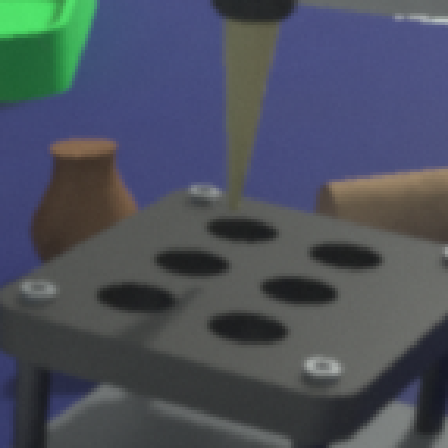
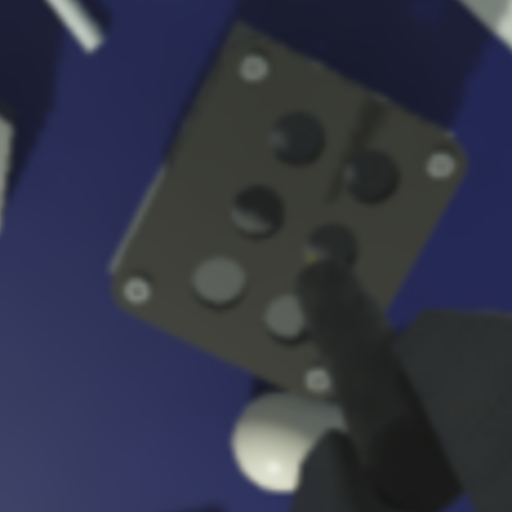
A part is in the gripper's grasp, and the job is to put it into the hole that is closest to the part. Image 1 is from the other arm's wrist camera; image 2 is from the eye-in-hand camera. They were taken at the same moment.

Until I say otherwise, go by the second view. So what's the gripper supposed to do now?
Move the part 5.0 mm to the right. Then guide it straight in.
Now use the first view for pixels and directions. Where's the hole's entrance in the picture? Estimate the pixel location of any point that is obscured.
(191, 262)
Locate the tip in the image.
(233, 209)
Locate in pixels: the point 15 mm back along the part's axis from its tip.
(244, 102)
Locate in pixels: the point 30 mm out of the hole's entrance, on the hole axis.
(214, 45)
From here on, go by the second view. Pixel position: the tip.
(310, 257)
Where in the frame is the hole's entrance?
(331, 250)
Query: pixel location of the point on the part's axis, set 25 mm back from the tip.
(325, 286)
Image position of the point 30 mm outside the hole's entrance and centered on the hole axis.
(350, 287)
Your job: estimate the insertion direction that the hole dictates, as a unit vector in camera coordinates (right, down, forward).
[0.00, -0.21, 0.98]
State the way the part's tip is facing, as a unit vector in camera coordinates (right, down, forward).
[-0.02, -0.19, 0.98]
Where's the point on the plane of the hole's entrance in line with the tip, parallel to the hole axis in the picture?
(306, 248)
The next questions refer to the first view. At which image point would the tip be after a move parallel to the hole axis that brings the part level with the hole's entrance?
(227, 266)
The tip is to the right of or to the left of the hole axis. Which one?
right
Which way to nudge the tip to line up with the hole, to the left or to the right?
left
